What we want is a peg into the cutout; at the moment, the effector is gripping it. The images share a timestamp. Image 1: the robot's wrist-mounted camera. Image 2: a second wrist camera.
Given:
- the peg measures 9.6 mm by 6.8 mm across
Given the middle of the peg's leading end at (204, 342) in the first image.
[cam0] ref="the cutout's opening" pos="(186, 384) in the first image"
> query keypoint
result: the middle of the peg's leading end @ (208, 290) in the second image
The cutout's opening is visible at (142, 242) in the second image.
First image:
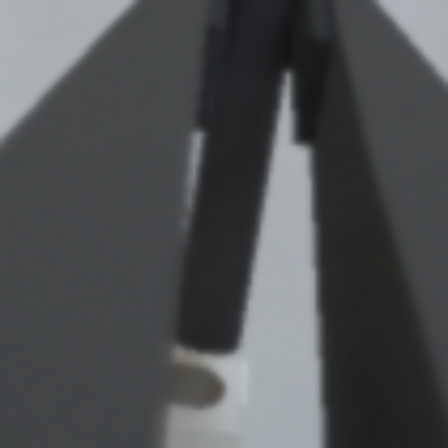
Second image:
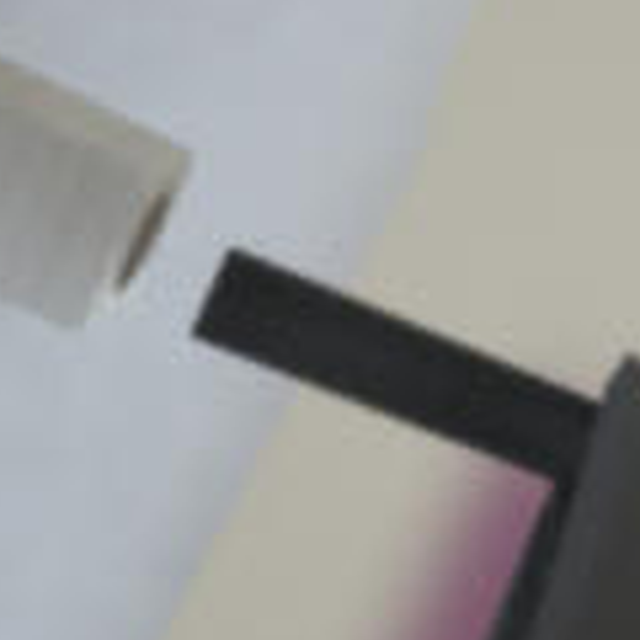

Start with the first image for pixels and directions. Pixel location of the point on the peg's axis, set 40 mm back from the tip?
(252, 54)
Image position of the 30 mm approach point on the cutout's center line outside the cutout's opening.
(218, 193)
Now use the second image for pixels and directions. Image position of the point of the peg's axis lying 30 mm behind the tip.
(498, 409)
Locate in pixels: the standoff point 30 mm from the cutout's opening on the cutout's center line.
(437, 384)
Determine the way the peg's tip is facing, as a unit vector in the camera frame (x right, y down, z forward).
[-0.87, -0.39, -0.30]
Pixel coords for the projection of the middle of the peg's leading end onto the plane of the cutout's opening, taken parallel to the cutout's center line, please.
(136, 256)
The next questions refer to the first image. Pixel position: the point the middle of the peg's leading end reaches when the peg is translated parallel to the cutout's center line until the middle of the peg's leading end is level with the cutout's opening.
(197, 385)
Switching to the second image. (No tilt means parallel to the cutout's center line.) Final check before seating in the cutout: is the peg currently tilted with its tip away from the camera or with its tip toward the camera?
It is tilted with its tip 10° toward the camera.
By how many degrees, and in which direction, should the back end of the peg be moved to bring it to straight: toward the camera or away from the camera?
10°, toward the camera
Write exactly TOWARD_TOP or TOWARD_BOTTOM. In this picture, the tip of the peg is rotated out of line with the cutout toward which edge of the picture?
TOWARD_BOTTOM
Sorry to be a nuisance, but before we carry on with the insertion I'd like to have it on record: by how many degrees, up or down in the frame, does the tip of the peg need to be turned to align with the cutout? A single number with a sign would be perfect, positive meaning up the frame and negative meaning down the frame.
+3°
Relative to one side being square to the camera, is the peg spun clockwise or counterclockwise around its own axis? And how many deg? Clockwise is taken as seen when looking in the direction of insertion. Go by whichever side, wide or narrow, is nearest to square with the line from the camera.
Counterclockwise, 22°
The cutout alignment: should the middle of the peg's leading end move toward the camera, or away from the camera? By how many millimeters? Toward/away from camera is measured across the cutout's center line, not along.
Toward, 0.7 mm
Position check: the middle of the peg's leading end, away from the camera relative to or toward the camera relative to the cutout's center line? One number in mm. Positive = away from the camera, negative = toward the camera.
0.7
